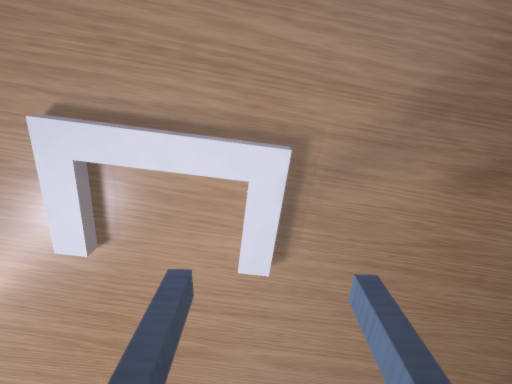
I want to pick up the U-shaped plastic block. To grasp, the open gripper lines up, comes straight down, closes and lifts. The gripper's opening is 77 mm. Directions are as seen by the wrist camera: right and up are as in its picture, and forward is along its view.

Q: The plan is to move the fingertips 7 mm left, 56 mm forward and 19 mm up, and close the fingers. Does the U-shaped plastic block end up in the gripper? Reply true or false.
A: true

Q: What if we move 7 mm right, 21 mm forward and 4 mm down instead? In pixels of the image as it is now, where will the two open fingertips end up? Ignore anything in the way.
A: [215, 275] and [348, 279]

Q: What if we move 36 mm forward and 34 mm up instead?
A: [208, 208] and [328, 211]
